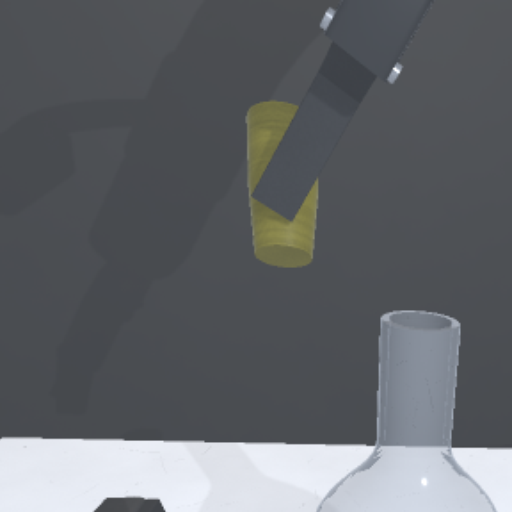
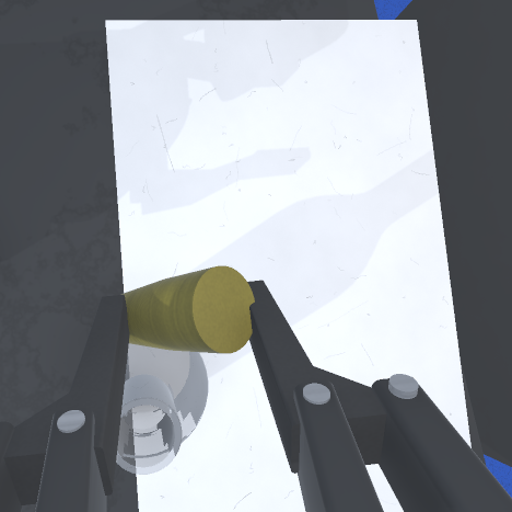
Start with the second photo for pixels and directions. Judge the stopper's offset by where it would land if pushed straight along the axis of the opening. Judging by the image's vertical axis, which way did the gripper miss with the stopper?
Up
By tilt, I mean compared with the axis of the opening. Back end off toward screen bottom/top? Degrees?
Toward screen top, 5°
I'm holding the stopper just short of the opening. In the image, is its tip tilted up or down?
Down
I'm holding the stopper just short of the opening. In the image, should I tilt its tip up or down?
Up
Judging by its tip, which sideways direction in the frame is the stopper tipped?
Left
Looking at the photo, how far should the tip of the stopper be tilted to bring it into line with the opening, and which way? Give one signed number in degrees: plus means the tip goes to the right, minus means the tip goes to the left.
32°
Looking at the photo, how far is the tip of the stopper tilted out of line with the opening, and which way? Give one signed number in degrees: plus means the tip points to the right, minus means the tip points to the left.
-32°
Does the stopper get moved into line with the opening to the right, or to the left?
right
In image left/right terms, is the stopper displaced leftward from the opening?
Yes
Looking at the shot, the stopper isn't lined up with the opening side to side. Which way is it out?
Left
